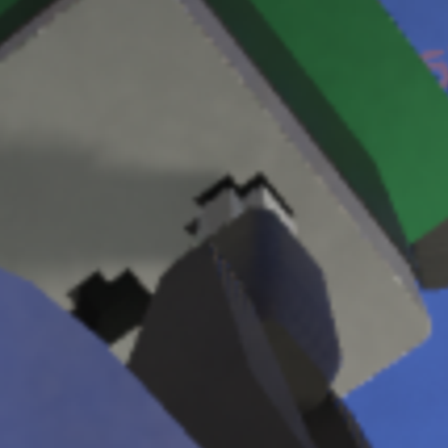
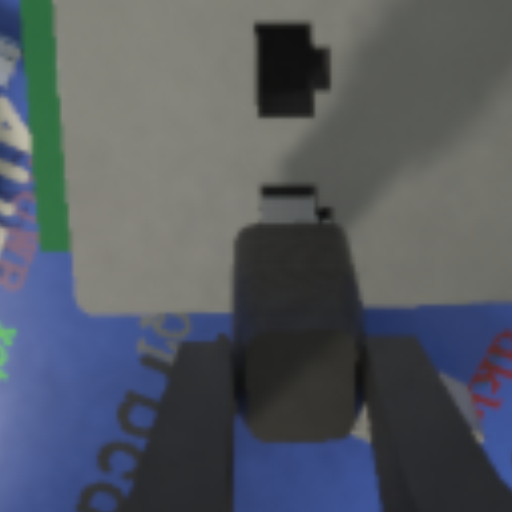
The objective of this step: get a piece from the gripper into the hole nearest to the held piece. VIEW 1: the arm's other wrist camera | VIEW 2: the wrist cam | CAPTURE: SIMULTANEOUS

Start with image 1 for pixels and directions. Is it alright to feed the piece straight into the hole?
Yes. It's lined up and straight, so guide it straight in.
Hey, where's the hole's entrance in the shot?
(239, 220)
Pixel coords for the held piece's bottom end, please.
(241, 231)
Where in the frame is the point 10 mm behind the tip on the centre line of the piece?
(243, 261)
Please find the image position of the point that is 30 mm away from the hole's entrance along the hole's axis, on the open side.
(246, 319)
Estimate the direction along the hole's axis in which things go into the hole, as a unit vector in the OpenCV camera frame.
[-0.02, -0.32, 0.95]
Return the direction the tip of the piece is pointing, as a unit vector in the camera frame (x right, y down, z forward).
[-0.02, -0.32, 0.95]
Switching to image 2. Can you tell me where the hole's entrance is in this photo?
(288, 229)
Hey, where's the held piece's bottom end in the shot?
(287, 239)
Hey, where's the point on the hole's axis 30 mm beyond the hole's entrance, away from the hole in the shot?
(297, 323)
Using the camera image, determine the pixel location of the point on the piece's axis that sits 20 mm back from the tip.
(293, 300)
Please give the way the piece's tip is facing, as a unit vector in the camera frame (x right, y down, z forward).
[-0.02, -0.32, 0.95]
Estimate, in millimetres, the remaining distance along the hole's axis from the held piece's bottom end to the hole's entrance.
3.4 mm
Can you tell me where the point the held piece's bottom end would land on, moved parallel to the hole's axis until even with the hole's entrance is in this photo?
(286, 230)
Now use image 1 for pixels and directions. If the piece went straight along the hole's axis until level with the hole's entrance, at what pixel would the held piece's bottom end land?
(240, 222)
